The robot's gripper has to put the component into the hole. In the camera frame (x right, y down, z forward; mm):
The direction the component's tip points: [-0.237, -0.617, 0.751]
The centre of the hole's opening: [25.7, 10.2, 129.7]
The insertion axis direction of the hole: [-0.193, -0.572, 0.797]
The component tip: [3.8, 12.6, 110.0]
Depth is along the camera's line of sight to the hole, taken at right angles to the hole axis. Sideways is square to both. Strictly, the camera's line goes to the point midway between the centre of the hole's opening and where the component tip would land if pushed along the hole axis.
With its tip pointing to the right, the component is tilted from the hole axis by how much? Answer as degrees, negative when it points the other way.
-1.1
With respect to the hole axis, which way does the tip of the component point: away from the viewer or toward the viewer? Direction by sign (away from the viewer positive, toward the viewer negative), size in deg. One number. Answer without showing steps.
-4.4
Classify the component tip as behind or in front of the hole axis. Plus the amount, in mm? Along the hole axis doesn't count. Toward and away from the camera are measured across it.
in front, 18.1 mm
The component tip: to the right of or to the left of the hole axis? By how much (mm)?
left, 19.4 mm
